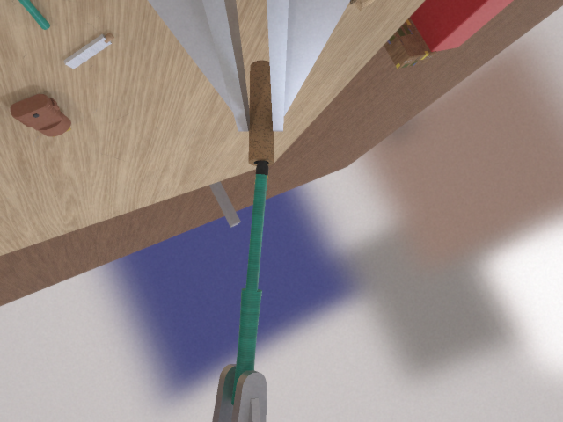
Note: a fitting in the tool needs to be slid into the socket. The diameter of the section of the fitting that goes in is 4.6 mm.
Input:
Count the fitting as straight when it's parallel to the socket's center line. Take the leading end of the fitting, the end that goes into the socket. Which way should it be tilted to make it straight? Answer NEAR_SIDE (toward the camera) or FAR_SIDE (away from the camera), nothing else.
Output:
FAR_SIDE

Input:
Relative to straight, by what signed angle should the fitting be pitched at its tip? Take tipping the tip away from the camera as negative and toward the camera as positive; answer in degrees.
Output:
-7°

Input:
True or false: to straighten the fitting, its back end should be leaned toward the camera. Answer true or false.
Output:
true

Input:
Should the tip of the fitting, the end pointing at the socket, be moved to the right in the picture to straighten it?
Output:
No

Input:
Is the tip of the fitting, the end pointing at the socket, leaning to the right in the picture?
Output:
Yes

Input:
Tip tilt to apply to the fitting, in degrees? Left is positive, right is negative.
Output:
+4°

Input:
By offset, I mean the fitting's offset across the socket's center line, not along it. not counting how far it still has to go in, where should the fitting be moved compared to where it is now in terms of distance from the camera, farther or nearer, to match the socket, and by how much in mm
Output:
farther, 3 mm

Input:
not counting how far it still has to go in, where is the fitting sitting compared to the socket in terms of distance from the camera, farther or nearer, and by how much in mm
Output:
nearer, 3 mm

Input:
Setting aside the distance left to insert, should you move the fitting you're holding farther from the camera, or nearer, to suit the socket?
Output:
Farther
